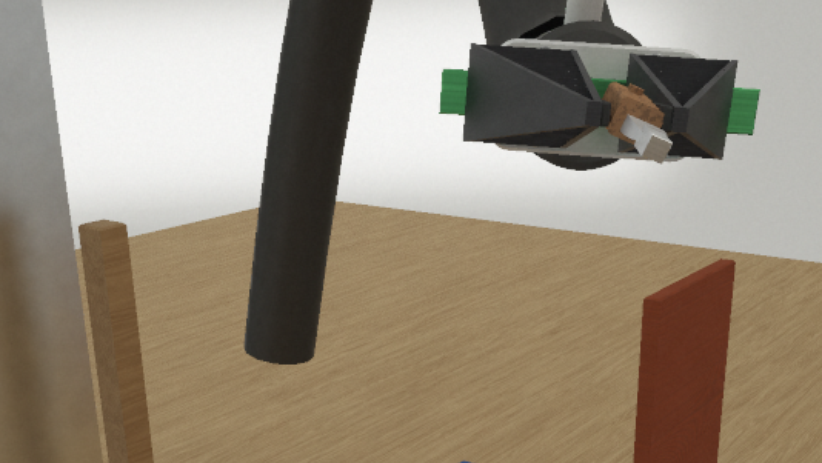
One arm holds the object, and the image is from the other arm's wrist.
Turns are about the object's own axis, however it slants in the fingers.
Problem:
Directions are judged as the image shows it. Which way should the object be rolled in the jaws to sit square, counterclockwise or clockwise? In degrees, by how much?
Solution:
19 degrees counterclockwise
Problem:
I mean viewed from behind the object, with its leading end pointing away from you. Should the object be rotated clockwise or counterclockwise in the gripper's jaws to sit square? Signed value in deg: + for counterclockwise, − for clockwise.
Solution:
-19
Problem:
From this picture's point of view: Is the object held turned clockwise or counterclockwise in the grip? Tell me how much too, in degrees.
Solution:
19 degrees clockwise
